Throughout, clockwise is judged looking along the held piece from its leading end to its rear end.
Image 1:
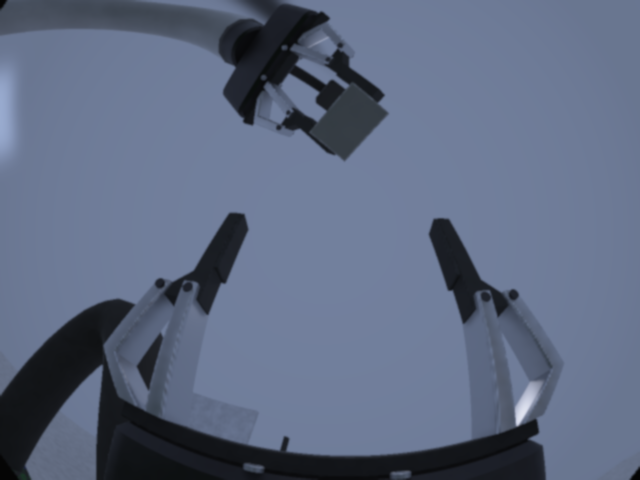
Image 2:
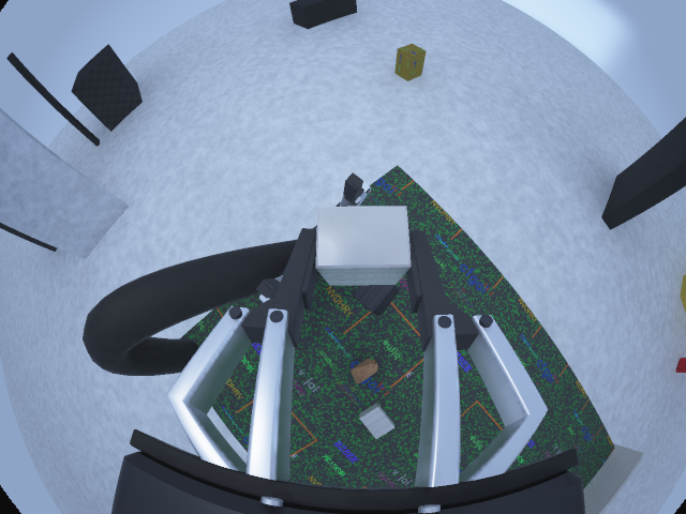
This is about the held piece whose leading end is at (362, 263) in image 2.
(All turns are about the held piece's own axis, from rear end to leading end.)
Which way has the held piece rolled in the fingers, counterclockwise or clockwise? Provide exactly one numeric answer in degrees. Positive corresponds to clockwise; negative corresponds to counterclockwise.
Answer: 2
